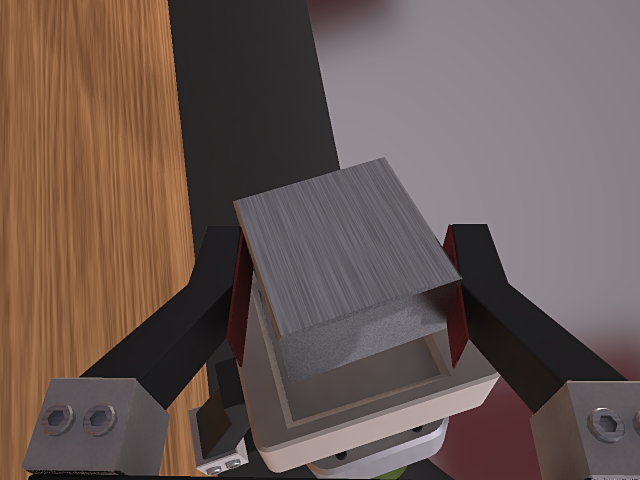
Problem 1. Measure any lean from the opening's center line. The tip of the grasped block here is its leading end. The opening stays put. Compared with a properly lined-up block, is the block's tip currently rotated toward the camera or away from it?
The tip is rotated 2° toward the camera.
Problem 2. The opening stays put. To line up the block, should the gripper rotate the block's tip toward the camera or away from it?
Rotate the tip 2° away from the camera.
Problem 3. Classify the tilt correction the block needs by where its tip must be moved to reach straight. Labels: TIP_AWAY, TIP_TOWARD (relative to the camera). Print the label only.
TIP_AWAY
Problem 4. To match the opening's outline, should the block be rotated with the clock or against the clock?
with
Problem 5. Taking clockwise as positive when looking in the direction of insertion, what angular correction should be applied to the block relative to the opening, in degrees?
3°
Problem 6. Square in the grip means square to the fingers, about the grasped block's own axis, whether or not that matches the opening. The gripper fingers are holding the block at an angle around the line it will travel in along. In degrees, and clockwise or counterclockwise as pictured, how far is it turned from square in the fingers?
21 degrees, counterclockwise
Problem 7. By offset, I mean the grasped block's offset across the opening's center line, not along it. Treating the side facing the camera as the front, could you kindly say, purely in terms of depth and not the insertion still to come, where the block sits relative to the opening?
In front of it
